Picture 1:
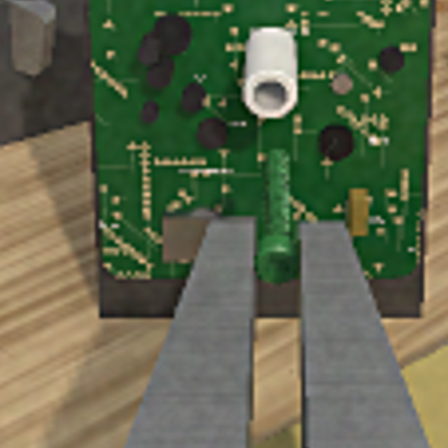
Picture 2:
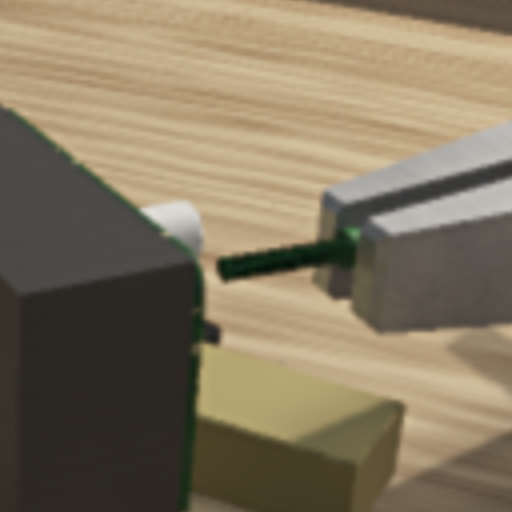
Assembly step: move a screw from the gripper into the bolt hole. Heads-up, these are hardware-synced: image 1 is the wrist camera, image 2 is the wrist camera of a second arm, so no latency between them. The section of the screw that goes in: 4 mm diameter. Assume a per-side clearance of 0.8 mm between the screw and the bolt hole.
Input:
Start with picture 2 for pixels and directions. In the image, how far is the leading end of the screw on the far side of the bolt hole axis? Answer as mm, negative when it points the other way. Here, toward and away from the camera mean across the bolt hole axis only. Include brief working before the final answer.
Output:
Picture 2: tip at (222, 269), bolt hole at (189, 232)
Picture 1: tip at (277, 160), bolt hole at (270, 95)
Let g be the gap along the axis, d the offset away from picture 2's camera, and s the offset downward in picture 2
s ≈ 6.1 mm
In picture 2 it looks 3.6 mm out along the axis: 0.88 g - 0.47 d + 0.01 s = 3.6
In picture 1 it looks 1.2 mm across the axis (right is positive): 0.88 d - 0.47 s = 1.2
Solving: g = 6.5 mm, d = 4.6 mm
Final answer: 4.6
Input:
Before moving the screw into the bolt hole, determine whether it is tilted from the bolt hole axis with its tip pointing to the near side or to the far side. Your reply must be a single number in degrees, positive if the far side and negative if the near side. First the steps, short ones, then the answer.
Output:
Tip at (222, 269)
20 mm back along its center line: (336, 251)
If it were straight, that would be at (336, 246)
The difference has a component of 1.3 px to the far side
At about 3.71 px/mm, that's 1.3 / 3.71 = 0.4 mm
Its tail end leans asin(0.4 / 20) = 1° that way, so its tip points to the near side
Final answer: -1
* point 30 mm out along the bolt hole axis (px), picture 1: (268, 209)
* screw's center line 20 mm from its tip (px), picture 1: (277, 246)
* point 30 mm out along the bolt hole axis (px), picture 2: (364, 199)
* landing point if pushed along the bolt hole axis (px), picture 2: (182, 277)
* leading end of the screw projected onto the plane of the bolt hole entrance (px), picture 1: (277, 137)
